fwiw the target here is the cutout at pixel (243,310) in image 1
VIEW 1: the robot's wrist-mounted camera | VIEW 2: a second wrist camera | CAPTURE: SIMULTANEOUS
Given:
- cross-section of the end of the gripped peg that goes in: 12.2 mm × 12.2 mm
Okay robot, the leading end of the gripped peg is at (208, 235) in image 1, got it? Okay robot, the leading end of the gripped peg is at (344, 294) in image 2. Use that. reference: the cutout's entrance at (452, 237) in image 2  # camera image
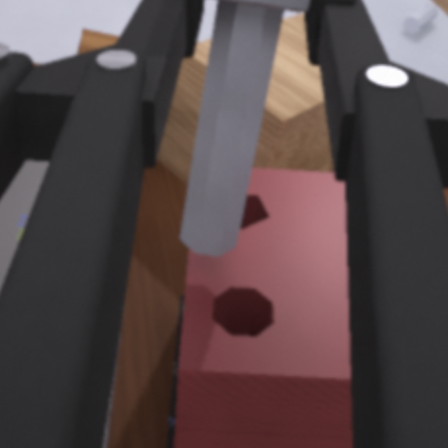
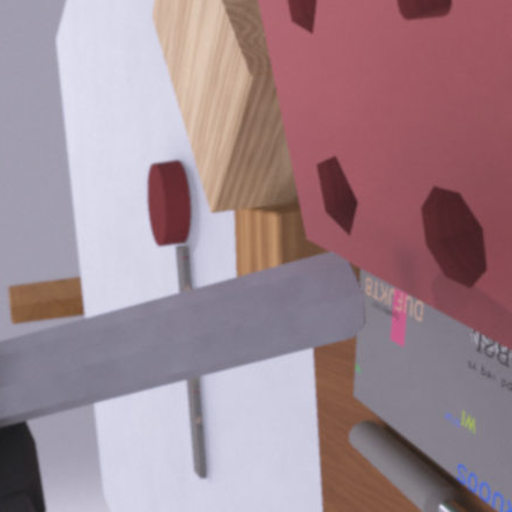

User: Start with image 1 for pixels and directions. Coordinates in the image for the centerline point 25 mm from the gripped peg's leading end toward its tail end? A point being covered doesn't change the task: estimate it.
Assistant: (225, 141)
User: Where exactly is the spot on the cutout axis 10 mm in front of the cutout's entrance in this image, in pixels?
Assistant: (247, 274)
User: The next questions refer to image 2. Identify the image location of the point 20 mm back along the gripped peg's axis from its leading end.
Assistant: (208, 329)
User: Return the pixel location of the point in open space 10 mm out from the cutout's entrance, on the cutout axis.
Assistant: (370, 265)
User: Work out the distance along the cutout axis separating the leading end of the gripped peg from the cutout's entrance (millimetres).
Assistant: 9.4
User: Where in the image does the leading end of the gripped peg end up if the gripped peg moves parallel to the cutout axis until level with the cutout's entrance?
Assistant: (411, 271)
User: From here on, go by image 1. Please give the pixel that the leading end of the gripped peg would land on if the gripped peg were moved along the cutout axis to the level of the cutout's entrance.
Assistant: (206, 268)
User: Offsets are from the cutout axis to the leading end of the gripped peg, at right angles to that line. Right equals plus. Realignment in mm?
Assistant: 8.8 mm
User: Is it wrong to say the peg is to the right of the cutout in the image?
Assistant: Yes
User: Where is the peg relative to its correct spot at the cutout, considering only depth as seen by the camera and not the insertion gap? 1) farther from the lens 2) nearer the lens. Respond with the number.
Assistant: 1
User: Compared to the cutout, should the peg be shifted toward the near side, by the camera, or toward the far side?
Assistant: Toward the near side, 10.8 mm.
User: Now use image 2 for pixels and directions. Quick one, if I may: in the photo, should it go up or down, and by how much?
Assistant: Up, 2.6 mm
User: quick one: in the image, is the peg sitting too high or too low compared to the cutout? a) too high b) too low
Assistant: b
